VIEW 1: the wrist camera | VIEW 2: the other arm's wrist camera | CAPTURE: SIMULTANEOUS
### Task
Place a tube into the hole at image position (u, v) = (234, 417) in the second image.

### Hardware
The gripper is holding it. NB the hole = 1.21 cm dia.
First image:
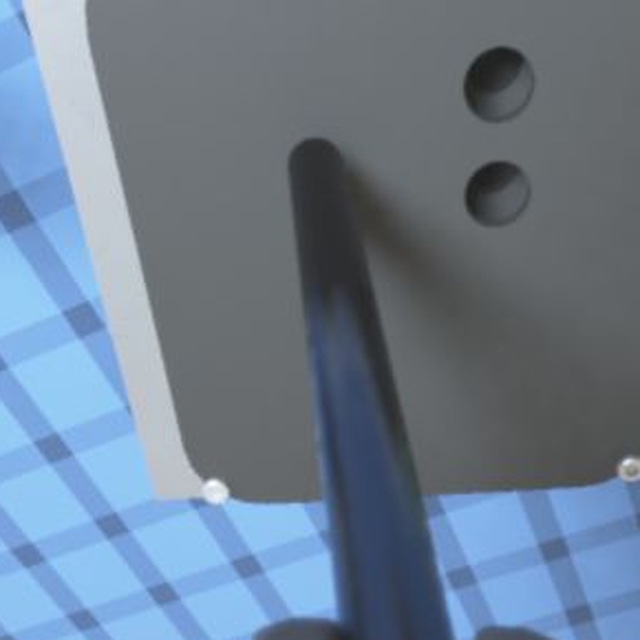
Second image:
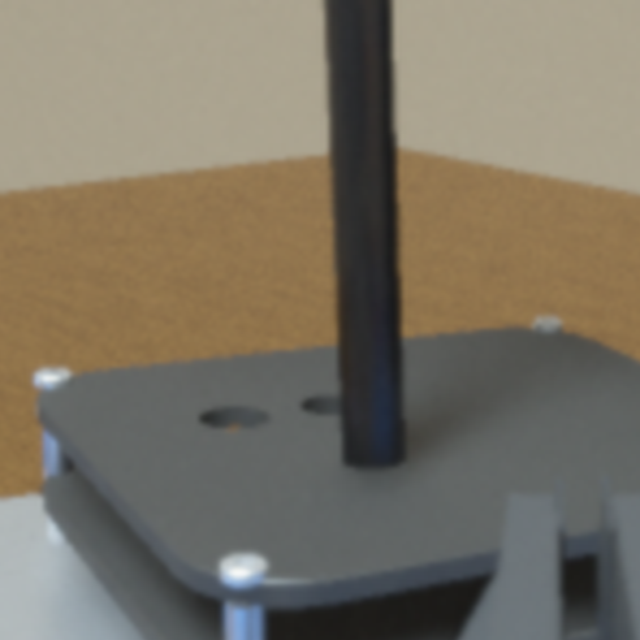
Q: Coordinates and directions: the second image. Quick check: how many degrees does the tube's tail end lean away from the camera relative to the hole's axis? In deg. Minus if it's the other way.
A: 5
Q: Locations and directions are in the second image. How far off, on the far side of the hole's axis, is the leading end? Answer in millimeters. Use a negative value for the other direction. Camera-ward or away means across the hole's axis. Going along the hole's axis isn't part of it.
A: -25.6
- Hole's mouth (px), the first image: (499, 85)
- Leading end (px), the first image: (315, 167)
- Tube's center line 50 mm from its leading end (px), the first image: (337, 291)
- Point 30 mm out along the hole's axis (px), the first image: (517, 146)
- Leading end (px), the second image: (374, 460)
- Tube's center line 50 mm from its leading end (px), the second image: (362, 136)
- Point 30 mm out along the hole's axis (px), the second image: (231, 243)
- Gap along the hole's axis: 1.4 mm
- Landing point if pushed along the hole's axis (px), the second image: (374, 469)
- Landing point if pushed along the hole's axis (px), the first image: (316, 164)
